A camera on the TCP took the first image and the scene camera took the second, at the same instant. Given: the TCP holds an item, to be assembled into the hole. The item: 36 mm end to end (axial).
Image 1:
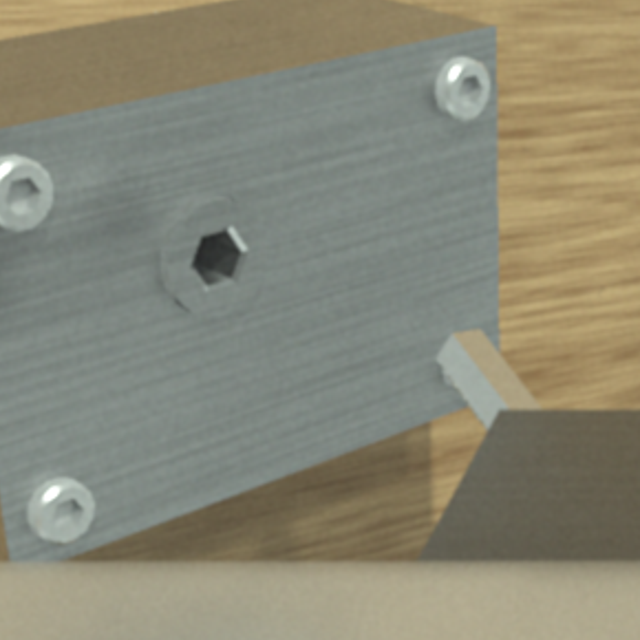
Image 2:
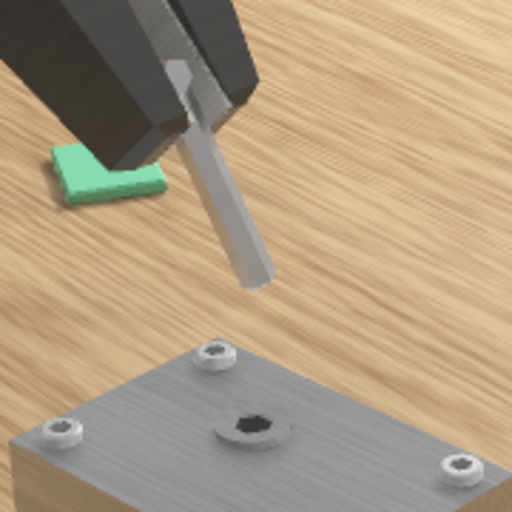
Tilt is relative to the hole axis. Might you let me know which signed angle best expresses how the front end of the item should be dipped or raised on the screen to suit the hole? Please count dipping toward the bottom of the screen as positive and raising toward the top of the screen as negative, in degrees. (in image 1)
+19°
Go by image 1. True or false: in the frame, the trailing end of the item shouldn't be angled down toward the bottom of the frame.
True
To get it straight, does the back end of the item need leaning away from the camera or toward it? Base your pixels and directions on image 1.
Away from the camera
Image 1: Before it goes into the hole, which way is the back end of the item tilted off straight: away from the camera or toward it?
The back end is tilted 10° toward the camera.
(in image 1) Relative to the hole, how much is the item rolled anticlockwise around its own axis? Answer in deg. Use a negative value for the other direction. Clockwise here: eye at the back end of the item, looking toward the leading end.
0
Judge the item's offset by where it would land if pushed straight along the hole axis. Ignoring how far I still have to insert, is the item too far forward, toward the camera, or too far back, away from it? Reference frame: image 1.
It's too far back.
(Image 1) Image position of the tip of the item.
(462, 351)
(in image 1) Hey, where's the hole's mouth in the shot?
(219, 259)
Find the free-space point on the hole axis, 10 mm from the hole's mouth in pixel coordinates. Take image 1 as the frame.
(282, 285)
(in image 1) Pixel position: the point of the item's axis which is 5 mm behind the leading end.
(485, 381)
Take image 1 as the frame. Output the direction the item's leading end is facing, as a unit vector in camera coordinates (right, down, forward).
[-0.42, -0.59, 0.68]
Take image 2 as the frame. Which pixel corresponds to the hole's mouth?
(252, 422)
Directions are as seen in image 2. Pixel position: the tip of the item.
(260, 282)
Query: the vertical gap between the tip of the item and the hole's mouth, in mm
26.7 mm
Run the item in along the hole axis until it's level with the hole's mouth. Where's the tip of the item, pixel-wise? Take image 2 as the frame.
(269, 448)
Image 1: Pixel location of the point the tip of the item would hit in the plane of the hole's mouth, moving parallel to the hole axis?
(282, 276)
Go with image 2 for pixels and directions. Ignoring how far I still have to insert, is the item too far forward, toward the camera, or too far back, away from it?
It's too far forward.
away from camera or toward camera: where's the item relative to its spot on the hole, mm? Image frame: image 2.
toward camera, 7.6 mm
